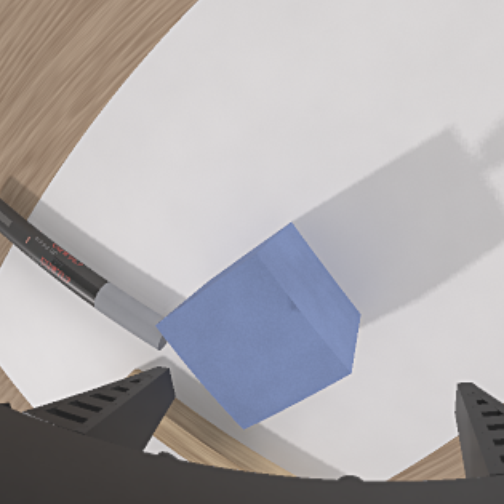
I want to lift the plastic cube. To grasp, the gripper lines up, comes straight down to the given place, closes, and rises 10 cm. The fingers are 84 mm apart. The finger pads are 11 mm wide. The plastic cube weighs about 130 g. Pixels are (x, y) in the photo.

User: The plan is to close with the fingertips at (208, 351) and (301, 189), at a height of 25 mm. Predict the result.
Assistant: It's held firmly, and lifts cleanly.
